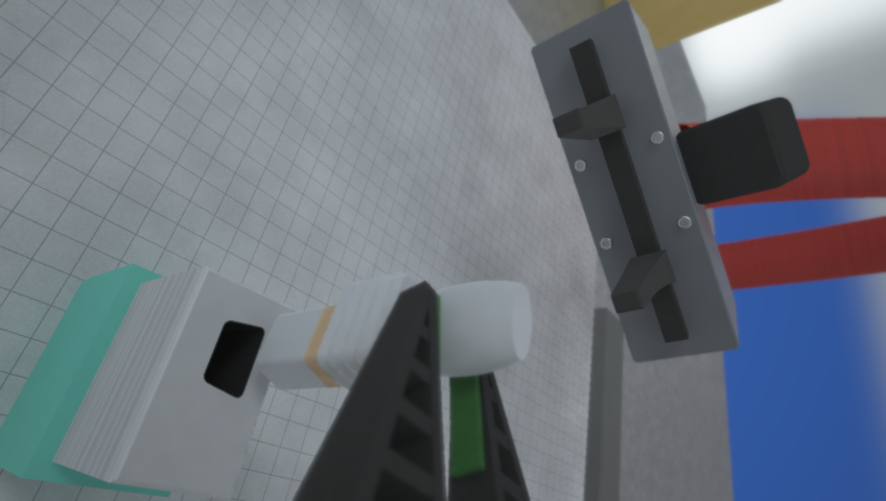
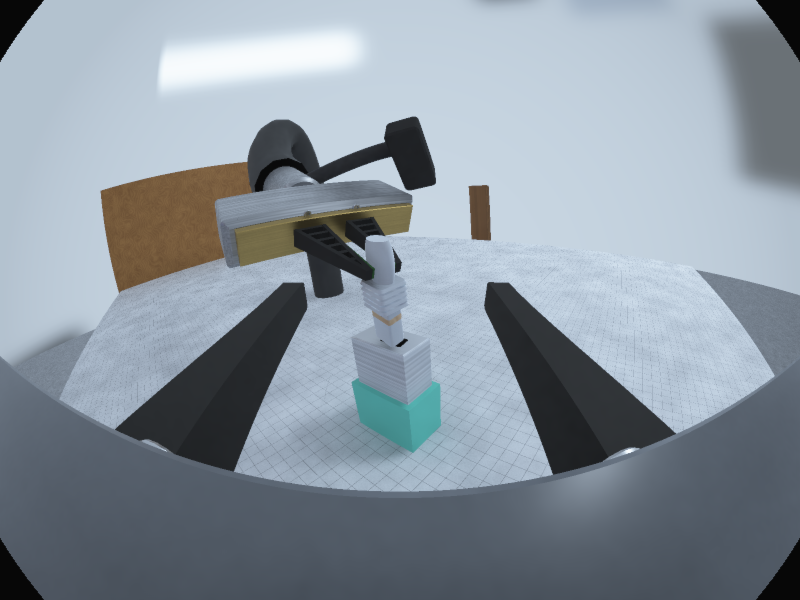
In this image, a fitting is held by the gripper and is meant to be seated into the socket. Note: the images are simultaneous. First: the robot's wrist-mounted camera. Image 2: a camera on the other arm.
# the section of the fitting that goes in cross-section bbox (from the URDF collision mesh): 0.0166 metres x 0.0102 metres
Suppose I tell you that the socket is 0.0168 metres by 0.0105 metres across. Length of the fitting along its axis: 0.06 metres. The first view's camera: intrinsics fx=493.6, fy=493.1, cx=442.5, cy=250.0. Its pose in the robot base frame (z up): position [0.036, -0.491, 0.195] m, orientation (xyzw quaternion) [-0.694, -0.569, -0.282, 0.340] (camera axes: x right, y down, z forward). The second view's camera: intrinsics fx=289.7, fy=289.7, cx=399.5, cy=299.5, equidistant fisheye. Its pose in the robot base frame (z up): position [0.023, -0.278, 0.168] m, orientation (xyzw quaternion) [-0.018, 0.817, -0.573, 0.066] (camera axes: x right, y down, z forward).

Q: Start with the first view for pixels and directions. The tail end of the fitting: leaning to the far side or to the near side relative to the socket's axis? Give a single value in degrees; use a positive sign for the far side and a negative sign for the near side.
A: 9
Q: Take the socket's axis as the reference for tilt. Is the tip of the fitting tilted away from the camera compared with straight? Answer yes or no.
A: no
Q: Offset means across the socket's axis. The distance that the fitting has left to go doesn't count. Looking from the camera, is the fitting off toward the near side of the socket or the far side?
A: Far side
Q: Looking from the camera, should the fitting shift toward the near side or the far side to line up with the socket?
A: Near side
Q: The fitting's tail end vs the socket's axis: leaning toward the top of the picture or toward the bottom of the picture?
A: up
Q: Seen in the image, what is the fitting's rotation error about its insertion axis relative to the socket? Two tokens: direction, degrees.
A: clockwise 12
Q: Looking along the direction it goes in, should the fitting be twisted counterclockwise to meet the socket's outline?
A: Yes.
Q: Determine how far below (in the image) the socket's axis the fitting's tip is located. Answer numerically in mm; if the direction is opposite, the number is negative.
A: -1.1
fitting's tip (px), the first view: [280, 349]
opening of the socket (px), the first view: [234, 356]
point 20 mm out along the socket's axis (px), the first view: [286, 354]
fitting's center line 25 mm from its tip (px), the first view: [365, 339]
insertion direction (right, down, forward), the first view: [-0.78, 0.15, 0.61]
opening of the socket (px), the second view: [394, 340]
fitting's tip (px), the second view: [390, 338]
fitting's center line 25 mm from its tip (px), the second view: [385, 300]
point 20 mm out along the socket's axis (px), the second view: [391, 310]
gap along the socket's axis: 5.8 mm
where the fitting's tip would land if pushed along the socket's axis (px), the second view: [391, 346]
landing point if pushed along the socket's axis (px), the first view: [266, 350]
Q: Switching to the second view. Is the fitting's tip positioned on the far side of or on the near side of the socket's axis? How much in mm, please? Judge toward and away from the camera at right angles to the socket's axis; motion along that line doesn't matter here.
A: 7.7 mm to the near side
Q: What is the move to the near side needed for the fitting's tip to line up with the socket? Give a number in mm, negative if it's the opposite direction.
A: -7.7
